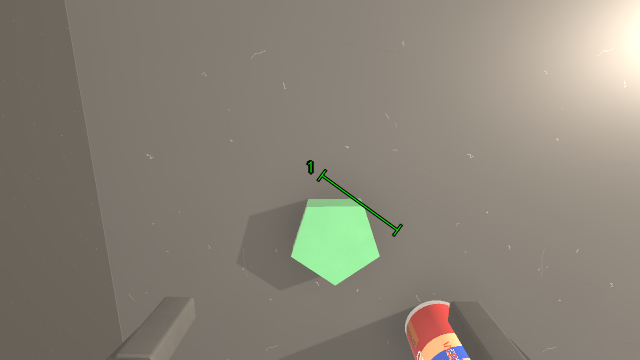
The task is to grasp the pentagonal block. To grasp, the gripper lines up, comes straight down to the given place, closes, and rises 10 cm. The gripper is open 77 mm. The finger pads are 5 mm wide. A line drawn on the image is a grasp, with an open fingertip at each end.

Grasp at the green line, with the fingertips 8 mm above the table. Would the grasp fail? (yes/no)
yes
